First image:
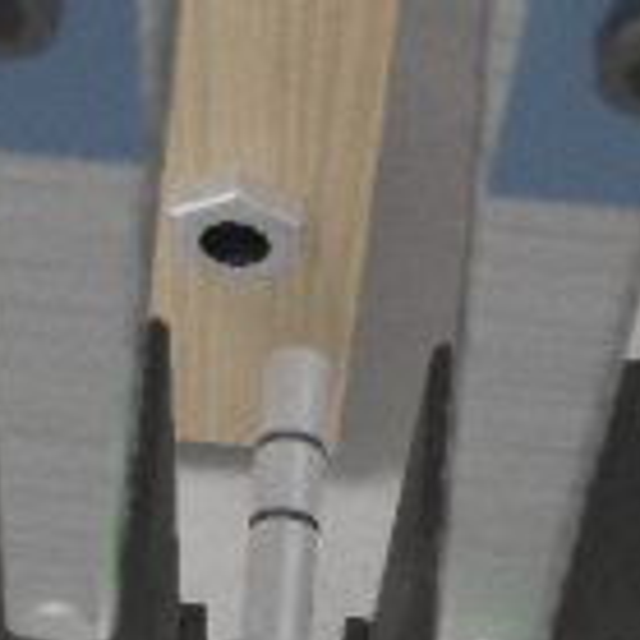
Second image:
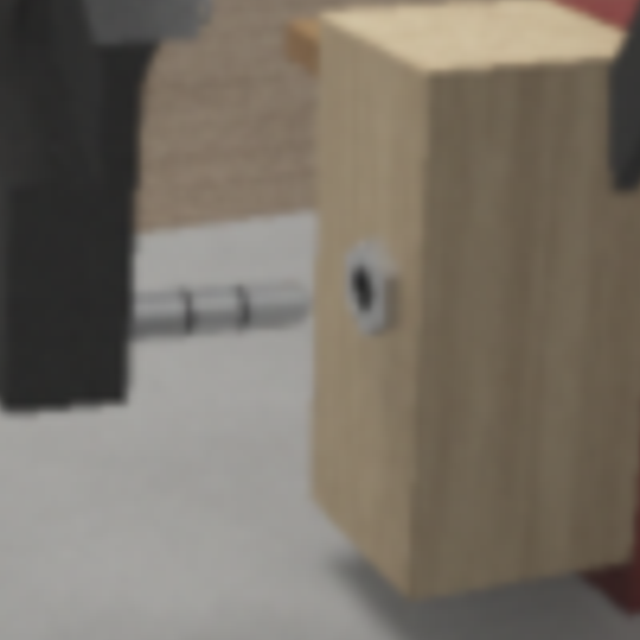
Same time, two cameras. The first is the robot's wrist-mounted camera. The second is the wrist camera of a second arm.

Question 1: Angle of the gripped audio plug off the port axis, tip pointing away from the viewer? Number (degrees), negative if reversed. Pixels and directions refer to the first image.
2
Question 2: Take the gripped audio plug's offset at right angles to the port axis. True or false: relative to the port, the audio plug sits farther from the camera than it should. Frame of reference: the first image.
False
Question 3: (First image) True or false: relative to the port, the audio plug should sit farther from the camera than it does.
True
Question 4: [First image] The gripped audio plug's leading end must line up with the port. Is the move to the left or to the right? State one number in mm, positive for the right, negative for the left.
-7.0
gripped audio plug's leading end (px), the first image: (299, 358)
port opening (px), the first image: (234, 244)
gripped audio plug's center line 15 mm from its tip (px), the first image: (285, 510)
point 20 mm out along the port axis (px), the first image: (213, 445)
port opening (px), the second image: (363, 288)
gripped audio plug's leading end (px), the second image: (303, 302)
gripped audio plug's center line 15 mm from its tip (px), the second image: (196, 311)
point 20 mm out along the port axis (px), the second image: (225, 304)
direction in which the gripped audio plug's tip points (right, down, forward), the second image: [0.93, -0.08, 0.37]
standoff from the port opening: 11.7 mm
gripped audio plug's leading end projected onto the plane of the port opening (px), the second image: (385, 292)
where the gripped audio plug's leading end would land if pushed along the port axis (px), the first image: (310, 240)
